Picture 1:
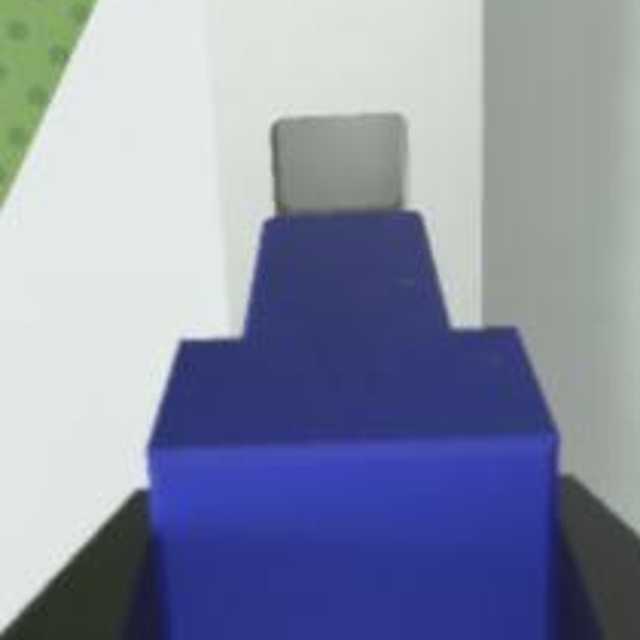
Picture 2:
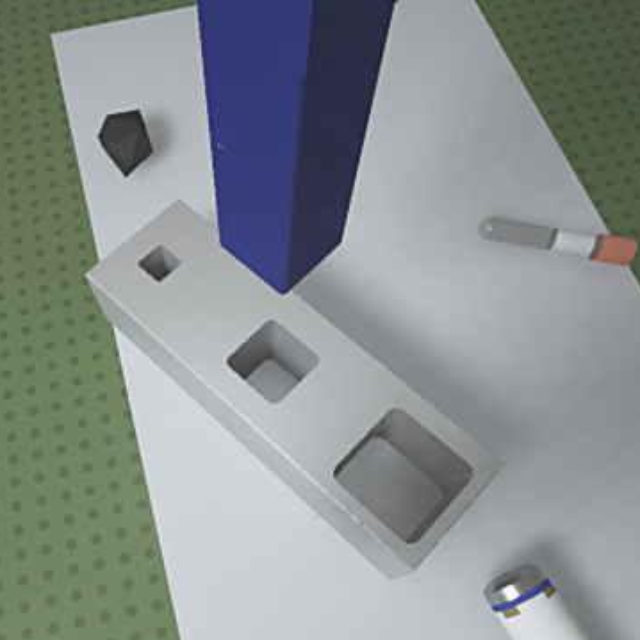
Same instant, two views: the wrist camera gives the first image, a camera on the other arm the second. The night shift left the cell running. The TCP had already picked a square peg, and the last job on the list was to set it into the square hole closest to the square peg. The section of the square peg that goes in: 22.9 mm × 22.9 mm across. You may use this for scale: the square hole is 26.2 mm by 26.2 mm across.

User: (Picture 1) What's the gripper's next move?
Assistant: It's lined up and straight, so guide it straight in.
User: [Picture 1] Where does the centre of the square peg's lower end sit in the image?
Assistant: [344, 291]
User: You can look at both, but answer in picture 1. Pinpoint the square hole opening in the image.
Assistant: [341, 183]
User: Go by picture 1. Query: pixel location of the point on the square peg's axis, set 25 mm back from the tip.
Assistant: [347, 350]
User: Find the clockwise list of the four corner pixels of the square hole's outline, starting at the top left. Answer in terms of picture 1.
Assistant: [268, 118], [408, 111], [410, 246], [276, 252]
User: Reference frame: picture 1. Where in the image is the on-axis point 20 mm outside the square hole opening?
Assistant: [341, 208]
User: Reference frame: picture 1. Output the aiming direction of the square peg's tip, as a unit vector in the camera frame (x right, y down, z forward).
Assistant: [0.05, -0.37, 0.93]
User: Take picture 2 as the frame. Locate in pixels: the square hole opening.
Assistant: [273, 360]
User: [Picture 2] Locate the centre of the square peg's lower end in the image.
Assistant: [280, 241]
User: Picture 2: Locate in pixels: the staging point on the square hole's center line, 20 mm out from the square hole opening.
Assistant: [274, 334]
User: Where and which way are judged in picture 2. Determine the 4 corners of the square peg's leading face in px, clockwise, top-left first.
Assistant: [217, 243], [278, 190], [344, 240], [283, 297]
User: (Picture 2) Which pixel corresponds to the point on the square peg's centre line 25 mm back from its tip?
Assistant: [285, 166]
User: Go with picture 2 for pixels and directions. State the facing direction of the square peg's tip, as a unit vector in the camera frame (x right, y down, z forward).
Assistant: [0.01, 0.33, 0.94]
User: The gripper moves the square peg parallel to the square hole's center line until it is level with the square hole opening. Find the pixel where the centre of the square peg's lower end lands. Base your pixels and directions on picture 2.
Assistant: [273, 360]
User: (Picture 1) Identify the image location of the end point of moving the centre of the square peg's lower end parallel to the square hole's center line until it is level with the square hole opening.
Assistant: [340, 183]
